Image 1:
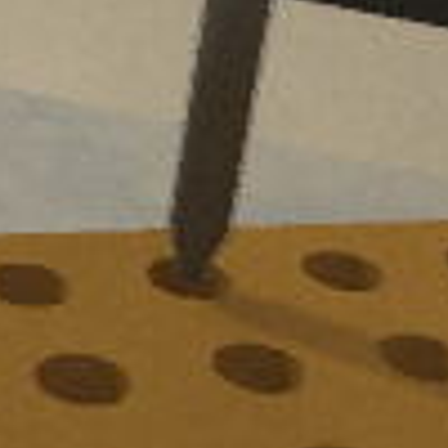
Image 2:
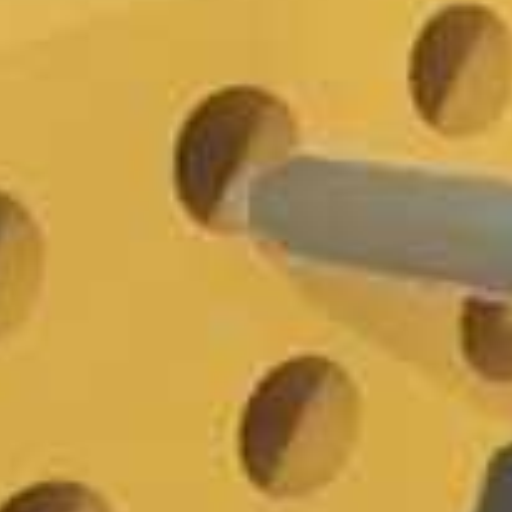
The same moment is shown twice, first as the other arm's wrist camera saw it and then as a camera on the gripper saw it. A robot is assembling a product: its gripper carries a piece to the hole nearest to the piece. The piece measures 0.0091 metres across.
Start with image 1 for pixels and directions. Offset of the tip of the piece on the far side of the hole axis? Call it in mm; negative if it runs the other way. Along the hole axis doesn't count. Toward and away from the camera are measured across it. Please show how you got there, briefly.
Image 1: leading end at (189, 285), hole at (190, 277)
Image 2: leading end at (235, 194), hole at (239, 159)
Let g be the gap along the axis, d the offset away from image 1's camera, and s the offset to the right in image 1
s ≈ 0.1 mm
In image 1 it looks -1.1 mm out along the axis: 0.89 g + 0.45 d = -1.1
In image 2 it looks 2.8 mm across the axis (down is positive): -1.0 d - 0.01 s = 2.8
Solving: g = 0.2 mm, d = -2.8 mm
=> -2.8
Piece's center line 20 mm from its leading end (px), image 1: (212, 147)
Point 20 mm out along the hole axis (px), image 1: (216, 142)
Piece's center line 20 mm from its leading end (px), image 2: (395, 219)
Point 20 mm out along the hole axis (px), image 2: (402, 187)
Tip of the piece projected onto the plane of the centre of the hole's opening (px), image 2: (233, 194)
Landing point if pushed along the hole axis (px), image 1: (188, 287)

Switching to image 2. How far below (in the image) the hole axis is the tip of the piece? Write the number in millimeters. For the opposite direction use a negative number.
2.8

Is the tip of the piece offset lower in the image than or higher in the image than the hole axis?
Lower
